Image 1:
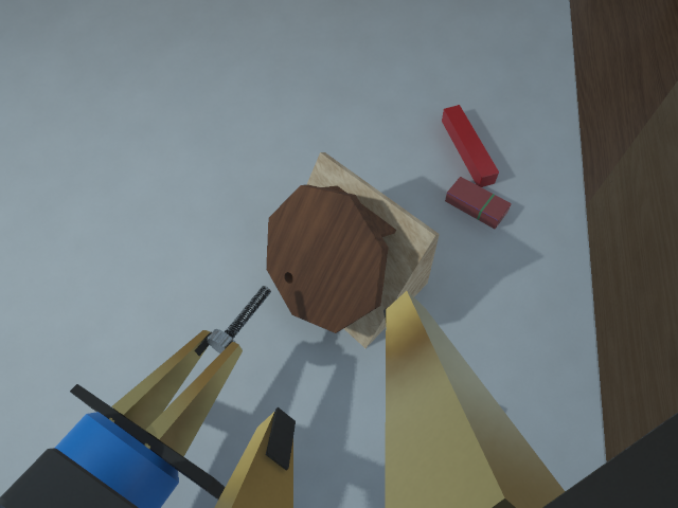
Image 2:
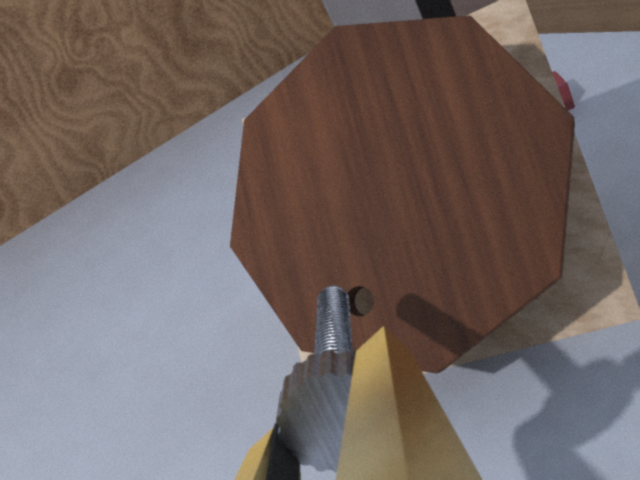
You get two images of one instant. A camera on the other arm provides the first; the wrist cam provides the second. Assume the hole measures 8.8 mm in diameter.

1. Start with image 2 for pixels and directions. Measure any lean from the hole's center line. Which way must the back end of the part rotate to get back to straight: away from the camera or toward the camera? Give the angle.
Away from the camera, 23°

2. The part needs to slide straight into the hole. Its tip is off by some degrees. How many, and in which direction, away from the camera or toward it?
23 degrees, away from the camera.

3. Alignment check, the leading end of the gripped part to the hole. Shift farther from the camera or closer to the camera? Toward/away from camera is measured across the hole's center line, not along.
Farther

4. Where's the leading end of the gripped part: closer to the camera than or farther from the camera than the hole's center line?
Closer

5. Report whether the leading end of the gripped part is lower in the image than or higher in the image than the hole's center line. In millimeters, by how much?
Higher, 0.4 mm

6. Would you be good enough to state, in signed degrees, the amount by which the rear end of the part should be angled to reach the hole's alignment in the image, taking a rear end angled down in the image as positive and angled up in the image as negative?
-23°

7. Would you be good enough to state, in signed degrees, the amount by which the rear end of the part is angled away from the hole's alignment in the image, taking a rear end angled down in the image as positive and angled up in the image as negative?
+23°
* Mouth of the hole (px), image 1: (288, 277)
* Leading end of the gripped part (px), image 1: (266, 289)
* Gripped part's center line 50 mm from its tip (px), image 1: (220, 345)
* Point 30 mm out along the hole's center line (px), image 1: (259, 287)
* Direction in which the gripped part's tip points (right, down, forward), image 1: [0.50, -0.68, 0.54]
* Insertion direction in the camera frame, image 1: [0.58, -0.19, 0.79]
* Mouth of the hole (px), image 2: (359, 301)
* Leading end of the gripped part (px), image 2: (333, 299)
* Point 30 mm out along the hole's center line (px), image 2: (315, 301)
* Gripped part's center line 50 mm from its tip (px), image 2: (333, 416)
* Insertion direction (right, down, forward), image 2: [0.40, 0.09, 0.91]
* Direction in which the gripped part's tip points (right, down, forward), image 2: [0.00, -0.30, 0.95]
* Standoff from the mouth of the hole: 25.6 mm
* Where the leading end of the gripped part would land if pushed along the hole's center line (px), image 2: (368, 299)
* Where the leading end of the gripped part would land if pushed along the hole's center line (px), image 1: (291, 280)
